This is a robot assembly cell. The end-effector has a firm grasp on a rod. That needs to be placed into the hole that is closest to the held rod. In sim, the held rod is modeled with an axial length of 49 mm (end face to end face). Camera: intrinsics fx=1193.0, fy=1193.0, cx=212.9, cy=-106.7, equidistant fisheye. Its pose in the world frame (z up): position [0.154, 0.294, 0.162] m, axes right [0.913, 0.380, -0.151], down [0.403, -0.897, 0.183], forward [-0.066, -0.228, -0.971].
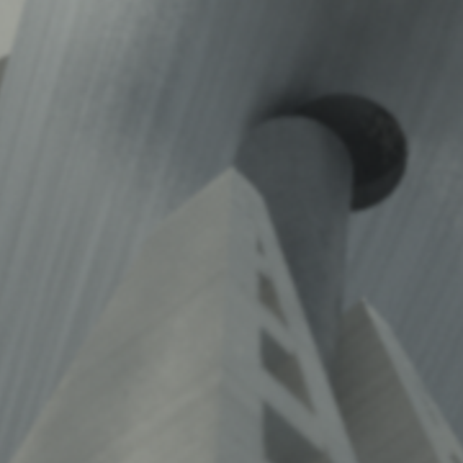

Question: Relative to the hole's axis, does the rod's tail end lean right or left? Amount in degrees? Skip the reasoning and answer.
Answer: right, 1 deg
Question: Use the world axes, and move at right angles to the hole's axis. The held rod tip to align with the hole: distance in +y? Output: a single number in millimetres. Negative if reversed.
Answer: +2.7
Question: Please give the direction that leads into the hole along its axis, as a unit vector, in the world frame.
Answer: [0.00, 0.00, -1.00]
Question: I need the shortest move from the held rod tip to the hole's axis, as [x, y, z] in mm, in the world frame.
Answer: [5.0, 2.7, 0.0]
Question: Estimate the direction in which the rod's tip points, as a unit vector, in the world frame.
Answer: [-0.02, 0.01, -1.00]
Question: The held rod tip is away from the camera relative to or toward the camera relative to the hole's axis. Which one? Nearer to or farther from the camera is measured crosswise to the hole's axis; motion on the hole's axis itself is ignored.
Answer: away
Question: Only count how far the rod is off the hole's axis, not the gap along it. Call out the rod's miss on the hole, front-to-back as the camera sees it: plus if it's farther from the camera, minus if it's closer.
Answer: +1.3 mm
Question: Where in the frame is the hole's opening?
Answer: (342, 154)
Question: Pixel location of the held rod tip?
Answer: (292, 171)
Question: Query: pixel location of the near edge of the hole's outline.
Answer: (353, 94)
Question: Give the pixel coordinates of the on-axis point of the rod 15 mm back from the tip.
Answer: (281, 231)
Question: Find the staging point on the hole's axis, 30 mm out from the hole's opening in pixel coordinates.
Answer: (326, 275)
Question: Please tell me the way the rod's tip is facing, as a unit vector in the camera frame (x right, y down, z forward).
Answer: [0.14, -0.20, 0.97]
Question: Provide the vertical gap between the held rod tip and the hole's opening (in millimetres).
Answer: 4.4 mm
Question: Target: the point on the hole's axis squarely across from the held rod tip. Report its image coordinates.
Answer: (340, 169)
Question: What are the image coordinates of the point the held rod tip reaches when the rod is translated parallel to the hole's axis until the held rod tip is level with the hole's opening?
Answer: (295, 157)
